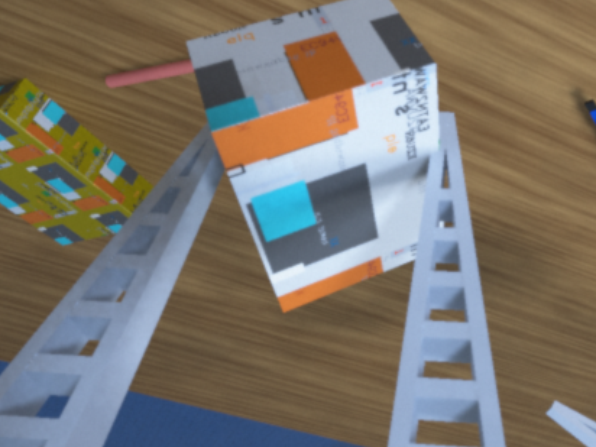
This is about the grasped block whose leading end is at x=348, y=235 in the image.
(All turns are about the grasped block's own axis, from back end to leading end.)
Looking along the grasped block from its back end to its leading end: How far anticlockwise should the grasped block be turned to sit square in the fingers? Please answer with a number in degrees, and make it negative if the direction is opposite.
-29.6

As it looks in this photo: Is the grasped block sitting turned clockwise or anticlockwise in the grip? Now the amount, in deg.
Anticlockwise, 29.6 degrees
